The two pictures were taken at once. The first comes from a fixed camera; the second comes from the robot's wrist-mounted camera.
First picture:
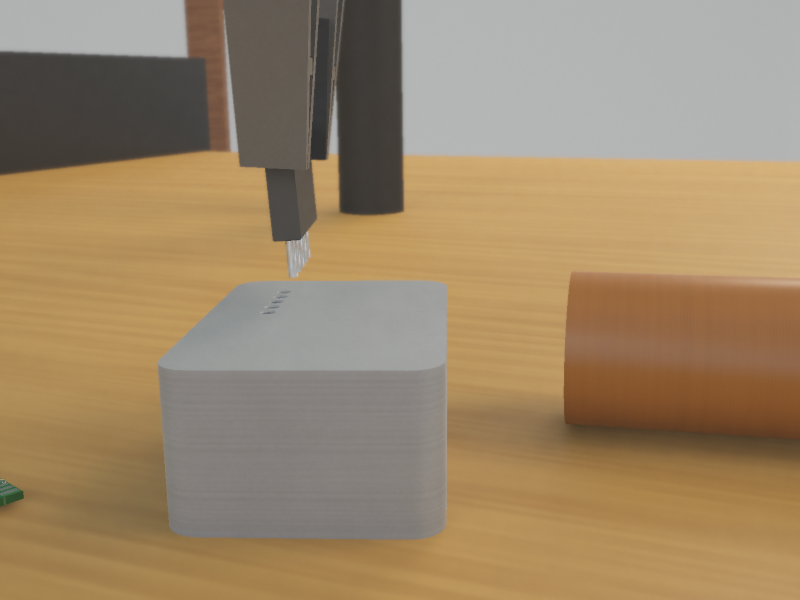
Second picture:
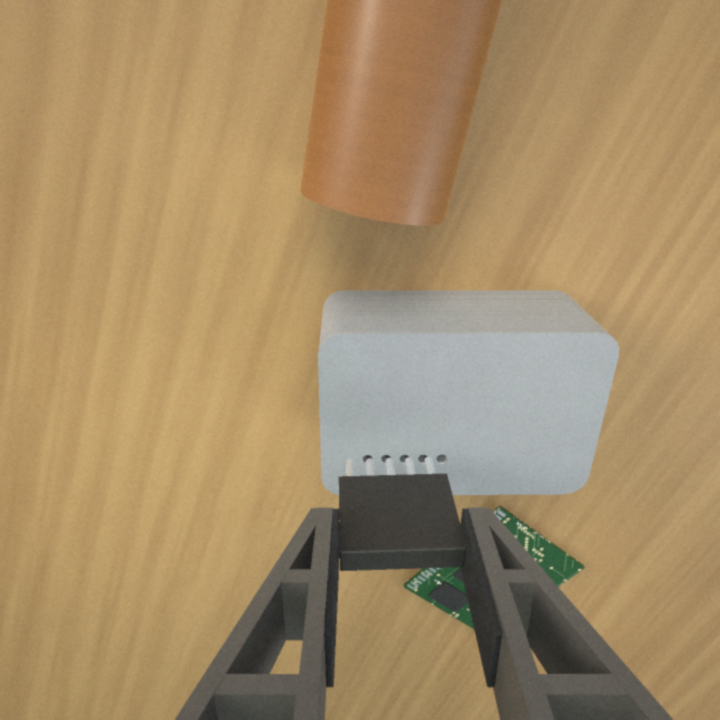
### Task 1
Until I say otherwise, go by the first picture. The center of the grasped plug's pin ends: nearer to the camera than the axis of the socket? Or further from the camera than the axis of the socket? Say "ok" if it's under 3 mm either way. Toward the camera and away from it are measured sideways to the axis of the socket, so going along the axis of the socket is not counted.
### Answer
further
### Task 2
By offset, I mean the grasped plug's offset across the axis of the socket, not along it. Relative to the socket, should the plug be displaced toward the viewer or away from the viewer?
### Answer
Toward the viewer
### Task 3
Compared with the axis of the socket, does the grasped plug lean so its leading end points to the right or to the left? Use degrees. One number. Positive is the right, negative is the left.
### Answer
4
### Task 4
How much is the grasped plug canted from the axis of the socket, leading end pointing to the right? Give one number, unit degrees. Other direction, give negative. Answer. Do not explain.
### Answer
4
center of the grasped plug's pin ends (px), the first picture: (300,266)
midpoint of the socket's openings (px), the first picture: (276,301)
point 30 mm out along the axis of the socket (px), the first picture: (270,166)
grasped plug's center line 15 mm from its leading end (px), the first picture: (293,200)
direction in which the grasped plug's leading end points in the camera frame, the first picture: [0.08, 0.97, 0.24]
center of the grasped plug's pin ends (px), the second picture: (389,460)
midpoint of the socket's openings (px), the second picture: (404,459)
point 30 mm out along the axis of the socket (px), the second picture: (416,540)
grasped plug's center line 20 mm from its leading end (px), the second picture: (397,519)
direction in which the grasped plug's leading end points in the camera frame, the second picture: [-0.04, -0.51, 0.86]
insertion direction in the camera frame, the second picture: [-0.02, -0.45, 0.89]
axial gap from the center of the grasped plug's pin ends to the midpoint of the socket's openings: 7 mm
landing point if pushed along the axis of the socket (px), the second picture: (387,445)
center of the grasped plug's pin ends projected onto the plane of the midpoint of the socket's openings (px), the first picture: (301,296)
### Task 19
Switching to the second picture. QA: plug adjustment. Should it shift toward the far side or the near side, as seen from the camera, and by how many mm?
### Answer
Far side, 5 mm
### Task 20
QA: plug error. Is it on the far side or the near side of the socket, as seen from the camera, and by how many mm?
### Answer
Near side, 5 mm
